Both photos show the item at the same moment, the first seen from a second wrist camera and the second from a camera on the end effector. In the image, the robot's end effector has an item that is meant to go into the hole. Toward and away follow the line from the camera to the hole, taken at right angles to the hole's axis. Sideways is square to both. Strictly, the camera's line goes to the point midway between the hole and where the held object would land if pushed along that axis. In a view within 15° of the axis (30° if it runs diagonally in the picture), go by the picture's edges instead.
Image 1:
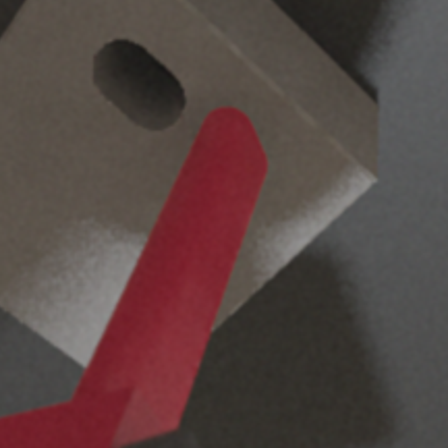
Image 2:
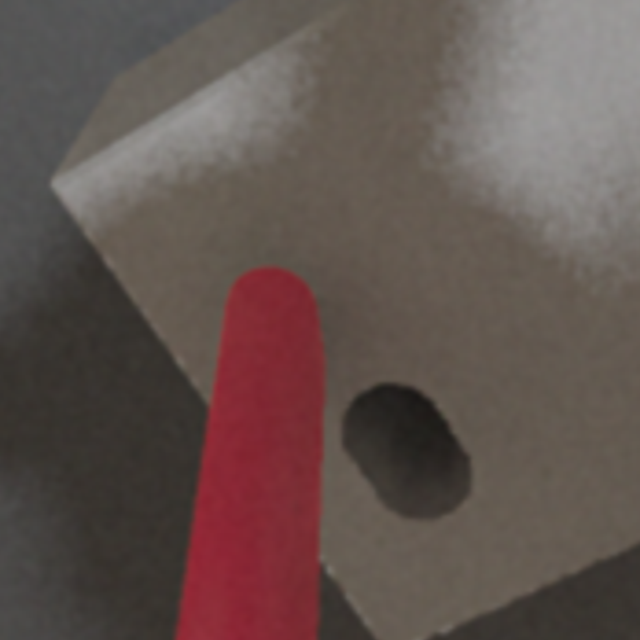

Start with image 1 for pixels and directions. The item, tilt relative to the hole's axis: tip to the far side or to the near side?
Near side

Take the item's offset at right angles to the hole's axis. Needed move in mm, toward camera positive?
1.7 mm

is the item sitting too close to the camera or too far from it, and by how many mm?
too far from the camera, 1.7 mm

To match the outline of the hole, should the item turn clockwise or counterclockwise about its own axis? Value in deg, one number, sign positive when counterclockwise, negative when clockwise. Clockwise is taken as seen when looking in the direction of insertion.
25

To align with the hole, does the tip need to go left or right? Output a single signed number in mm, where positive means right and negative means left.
-14.8

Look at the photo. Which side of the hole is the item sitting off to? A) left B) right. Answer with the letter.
B

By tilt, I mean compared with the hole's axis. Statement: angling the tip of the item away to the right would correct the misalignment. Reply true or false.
false

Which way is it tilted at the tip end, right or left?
right

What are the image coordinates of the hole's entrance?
(139, 86)

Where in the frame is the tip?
(235, 148)

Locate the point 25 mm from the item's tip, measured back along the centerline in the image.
(193, 249)

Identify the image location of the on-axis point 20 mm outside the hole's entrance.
(107, 153)

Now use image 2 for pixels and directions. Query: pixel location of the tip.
(276, 339)

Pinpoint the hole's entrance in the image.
(407, 454)

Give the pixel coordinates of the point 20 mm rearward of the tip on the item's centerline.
(266, 458)

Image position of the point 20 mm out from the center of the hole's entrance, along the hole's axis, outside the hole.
(389, 583)

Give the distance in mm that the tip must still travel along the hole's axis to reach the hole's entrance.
1.9 mm

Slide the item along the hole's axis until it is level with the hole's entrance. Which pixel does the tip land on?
(279, 328)

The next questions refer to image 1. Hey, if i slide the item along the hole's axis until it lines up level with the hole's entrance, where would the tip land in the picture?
(236, 142)
